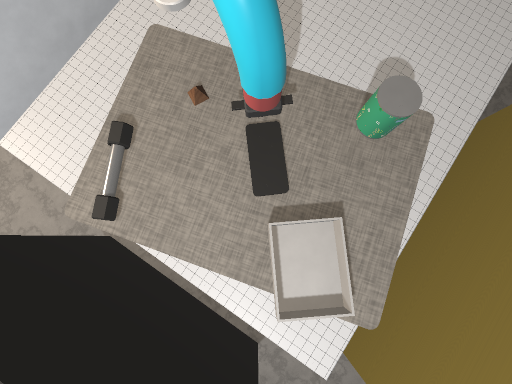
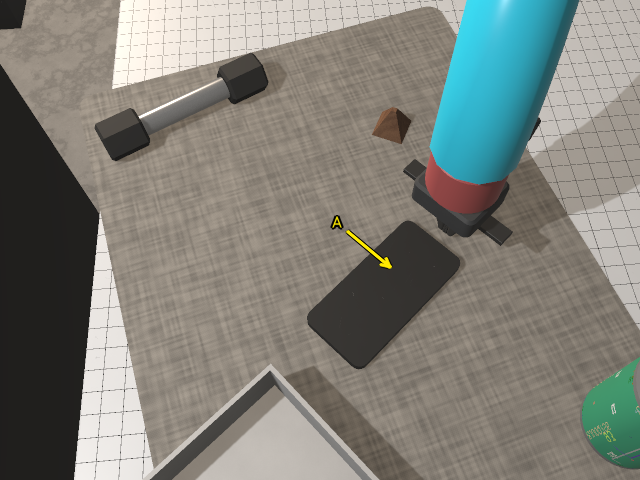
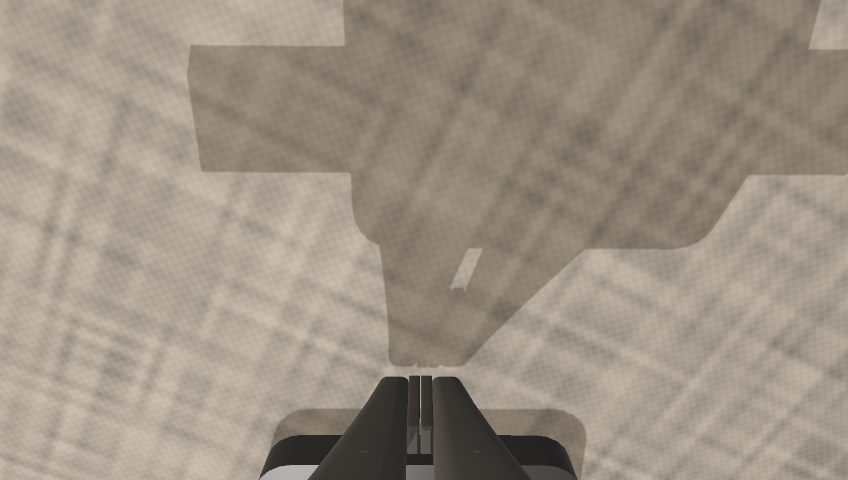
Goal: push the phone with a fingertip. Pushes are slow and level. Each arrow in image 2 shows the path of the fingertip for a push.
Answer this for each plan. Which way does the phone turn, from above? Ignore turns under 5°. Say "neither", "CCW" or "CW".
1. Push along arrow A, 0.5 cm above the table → CW
